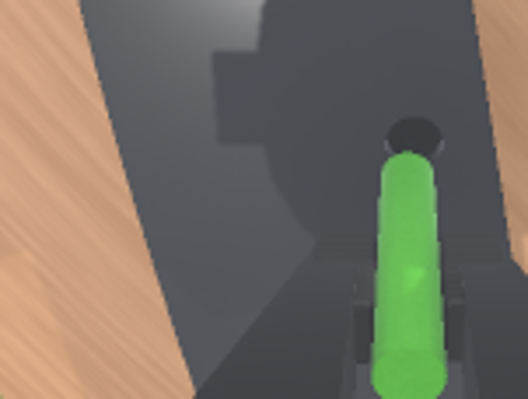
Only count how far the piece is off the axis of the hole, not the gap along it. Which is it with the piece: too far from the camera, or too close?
Too far from the camera, 3.4 mm.

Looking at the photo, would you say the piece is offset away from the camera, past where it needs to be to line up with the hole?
Yes

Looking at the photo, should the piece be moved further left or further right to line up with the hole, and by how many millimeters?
Further right, 1.3 mm
